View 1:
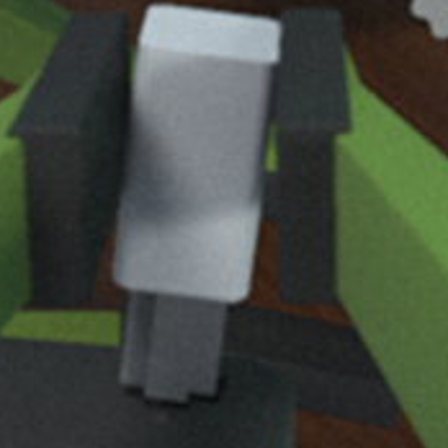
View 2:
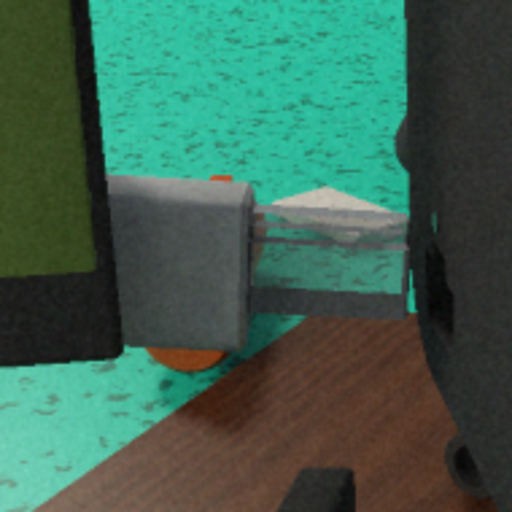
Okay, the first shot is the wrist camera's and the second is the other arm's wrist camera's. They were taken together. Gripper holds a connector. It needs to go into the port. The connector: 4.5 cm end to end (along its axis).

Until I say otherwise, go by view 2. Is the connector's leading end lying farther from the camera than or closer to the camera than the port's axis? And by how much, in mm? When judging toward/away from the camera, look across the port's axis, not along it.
Closer, 1.4 mm

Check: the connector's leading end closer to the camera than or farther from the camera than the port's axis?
Closer

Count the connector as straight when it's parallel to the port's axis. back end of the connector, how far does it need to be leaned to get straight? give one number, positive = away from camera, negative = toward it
-6°

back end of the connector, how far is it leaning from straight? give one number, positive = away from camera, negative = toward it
+6°

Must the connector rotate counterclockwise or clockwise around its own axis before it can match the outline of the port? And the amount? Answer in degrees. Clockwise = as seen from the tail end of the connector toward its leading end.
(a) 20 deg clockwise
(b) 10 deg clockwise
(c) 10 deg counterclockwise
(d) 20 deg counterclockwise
b

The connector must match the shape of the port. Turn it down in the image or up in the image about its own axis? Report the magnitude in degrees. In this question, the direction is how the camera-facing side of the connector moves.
Down, 10 deg

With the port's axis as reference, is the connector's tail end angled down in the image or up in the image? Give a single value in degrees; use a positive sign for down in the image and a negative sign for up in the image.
-8

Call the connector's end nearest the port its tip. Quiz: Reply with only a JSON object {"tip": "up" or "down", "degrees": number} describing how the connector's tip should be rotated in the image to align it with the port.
{"tip": "up", "degrees": 8}
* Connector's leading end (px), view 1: [168, 374]
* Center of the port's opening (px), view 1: [176, 385]
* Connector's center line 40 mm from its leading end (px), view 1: [207, 76]
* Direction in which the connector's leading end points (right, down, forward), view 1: [-0.13, 0.93, 0.33]
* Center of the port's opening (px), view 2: [439, 305]
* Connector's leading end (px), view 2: [406, 273]
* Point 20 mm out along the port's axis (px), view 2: [236, 324]
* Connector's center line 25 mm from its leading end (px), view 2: [143, 259]
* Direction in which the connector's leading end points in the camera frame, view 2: [0.99, 0.04, 0.13]
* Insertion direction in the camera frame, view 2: [0.97, -0.11, 0.22]
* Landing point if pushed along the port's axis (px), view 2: [439, 270]
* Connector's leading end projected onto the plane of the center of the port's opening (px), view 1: [169, 399]
